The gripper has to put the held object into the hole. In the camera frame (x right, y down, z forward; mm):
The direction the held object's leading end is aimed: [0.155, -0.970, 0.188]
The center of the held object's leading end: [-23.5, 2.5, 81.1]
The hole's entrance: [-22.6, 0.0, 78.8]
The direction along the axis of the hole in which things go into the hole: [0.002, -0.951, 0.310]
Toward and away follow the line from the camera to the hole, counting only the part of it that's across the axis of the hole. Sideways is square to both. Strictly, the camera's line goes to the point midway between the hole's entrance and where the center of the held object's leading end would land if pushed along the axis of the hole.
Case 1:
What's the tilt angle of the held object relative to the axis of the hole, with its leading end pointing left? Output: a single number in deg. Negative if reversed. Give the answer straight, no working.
-6
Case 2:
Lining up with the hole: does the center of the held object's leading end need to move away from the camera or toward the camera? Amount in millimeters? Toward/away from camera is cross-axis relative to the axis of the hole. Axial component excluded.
toward, 3 mm
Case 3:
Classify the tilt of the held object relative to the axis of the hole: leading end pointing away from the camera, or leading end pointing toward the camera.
toward
